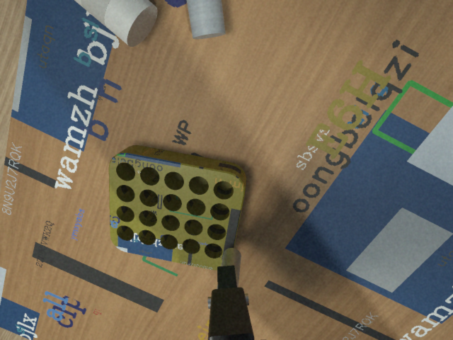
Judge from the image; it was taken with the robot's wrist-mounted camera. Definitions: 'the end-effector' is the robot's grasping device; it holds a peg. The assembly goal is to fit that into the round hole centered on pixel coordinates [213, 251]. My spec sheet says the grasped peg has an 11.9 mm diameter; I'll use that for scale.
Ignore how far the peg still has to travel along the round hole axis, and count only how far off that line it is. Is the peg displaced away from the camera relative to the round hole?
No

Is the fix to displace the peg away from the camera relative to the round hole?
Yes

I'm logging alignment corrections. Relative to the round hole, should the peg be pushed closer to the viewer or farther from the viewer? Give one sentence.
It should be pushed farther from the viewer.

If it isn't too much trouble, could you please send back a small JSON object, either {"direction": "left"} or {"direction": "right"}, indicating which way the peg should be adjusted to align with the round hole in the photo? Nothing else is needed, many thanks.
{"direction": "left"}
